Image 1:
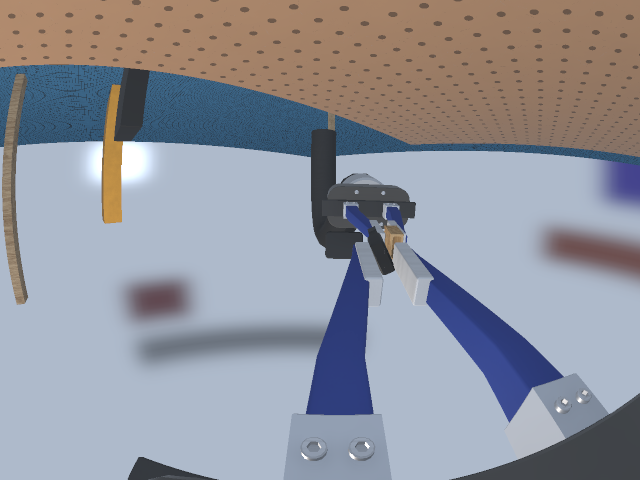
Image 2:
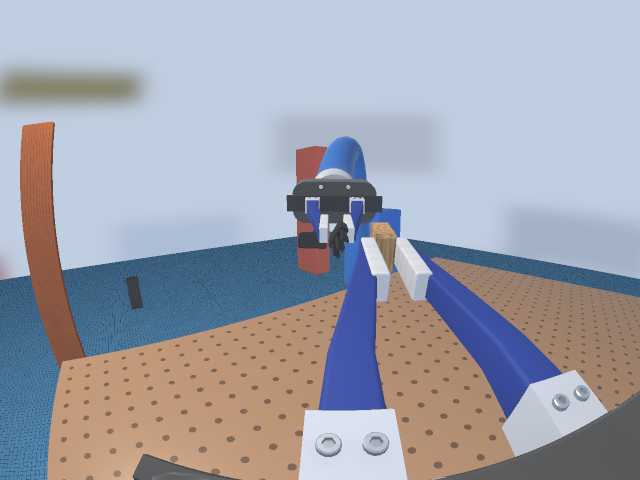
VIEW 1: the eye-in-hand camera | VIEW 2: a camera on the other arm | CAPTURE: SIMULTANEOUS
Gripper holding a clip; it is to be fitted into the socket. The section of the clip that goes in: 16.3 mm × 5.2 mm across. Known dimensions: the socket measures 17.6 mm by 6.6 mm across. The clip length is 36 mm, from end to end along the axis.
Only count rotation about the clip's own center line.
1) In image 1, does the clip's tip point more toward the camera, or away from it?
Away

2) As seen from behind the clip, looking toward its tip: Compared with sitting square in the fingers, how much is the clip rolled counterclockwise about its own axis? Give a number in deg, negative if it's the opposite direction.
28
